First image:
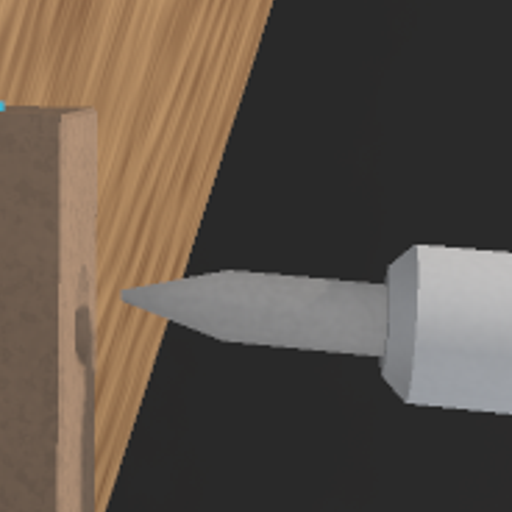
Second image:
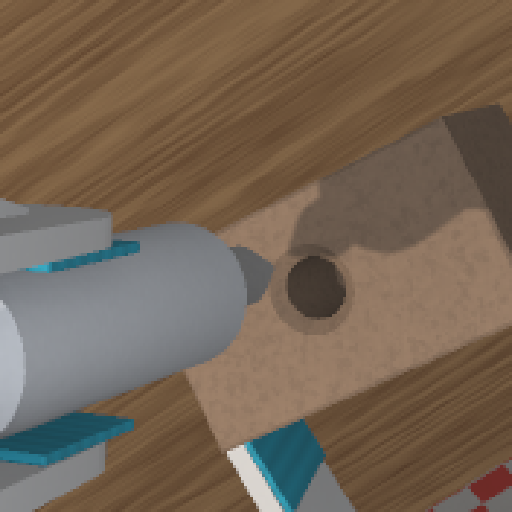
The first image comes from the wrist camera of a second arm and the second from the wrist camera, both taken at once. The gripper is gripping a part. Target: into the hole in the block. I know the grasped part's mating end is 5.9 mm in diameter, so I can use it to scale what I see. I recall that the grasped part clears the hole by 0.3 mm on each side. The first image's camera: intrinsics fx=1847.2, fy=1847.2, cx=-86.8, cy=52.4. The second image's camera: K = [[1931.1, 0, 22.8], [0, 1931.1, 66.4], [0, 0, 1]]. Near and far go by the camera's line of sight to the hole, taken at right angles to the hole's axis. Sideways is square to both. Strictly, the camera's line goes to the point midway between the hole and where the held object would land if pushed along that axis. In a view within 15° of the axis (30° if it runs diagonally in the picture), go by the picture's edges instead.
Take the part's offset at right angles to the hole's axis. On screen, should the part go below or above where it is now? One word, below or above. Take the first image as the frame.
below
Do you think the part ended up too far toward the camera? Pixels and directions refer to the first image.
No
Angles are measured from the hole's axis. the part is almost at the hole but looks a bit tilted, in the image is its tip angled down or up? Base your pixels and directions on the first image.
its tip is angled up.
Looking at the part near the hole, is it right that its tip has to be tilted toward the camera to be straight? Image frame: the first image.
No
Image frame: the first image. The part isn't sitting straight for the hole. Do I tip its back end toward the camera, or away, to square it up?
Toward
